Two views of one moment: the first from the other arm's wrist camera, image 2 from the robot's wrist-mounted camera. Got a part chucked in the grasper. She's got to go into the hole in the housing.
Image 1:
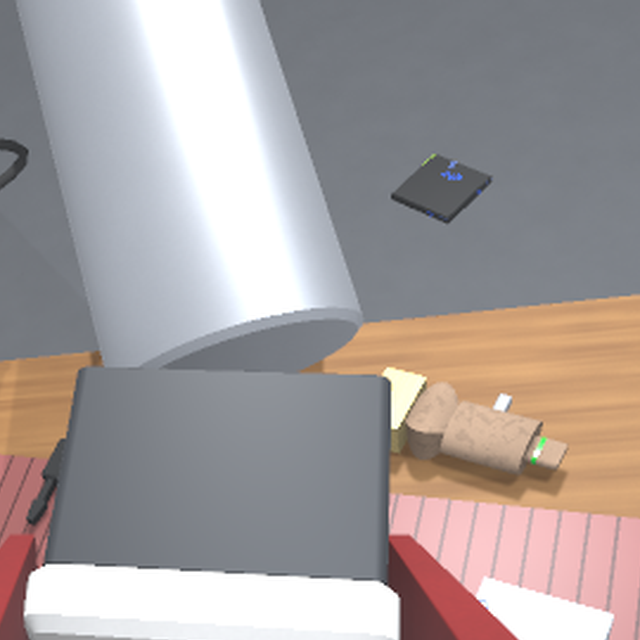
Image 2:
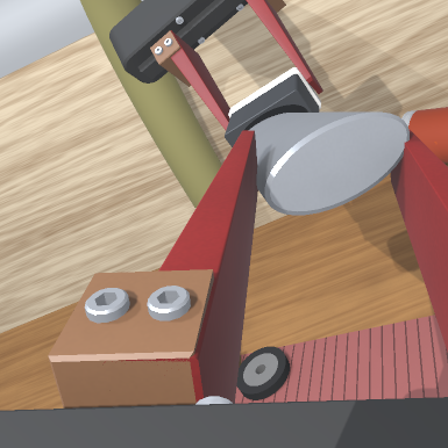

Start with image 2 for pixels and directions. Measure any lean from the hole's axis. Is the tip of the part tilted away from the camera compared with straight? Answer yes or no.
yes
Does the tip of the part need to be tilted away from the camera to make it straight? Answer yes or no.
no
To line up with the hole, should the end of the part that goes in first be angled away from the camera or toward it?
toward
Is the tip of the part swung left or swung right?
It's swung left.
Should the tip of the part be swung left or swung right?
It should be swung right.
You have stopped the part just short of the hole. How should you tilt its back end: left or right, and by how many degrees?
Left, 8°
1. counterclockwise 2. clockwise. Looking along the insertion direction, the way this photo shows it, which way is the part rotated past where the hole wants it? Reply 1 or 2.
2
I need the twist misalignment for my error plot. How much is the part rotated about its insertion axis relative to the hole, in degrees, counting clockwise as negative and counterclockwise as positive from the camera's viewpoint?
-8°
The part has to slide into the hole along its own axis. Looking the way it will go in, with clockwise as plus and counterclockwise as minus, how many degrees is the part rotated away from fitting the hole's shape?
+8°
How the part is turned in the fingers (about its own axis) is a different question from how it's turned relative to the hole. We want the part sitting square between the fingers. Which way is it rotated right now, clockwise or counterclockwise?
Right now it's rotated counterclockwise, by 25°.
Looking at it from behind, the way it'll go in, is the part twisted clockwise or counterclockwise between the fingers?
counterclockwise
